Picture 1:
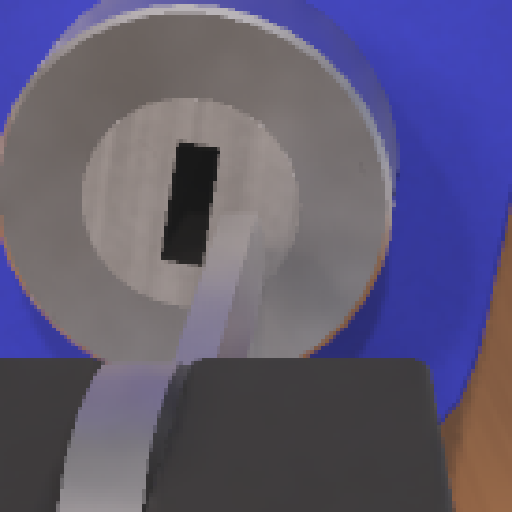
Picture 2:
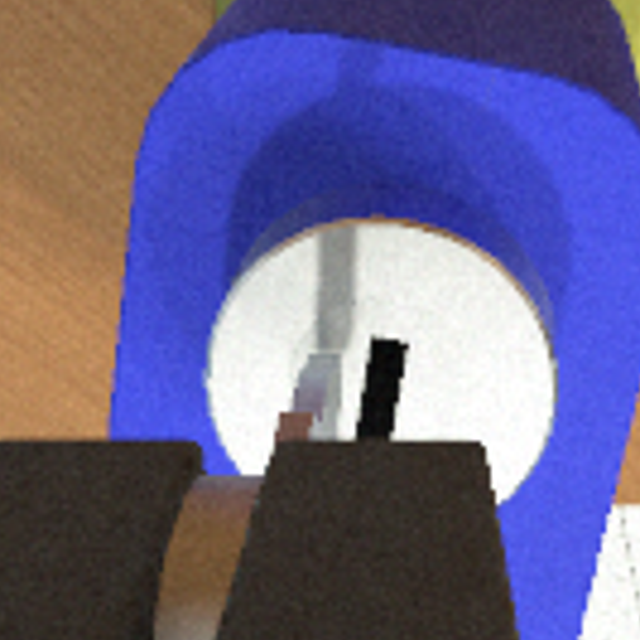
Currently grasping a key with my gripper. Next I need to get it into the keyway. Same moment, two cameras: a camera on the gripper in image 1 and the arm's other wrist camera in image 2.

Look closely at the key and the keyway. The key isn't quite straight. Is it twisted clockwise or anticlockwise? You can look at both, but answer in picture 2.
anticlockwise

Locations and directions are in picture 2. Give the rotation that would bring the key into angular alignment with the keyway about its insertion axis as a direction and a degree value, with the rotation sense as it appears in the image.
clockwise 11 deg

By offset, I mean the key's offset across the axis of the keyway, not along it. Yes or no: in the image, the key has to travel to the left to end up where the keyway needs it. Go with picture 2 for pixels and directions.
No

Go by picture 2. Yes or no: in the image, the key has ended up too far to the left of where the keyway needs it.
Yes

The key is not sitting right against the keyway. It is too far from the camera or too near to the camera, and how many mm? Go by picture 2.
Too near to the camera, by 1.4 mm.

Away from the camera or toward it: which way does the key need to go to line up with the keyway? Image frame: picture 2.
away
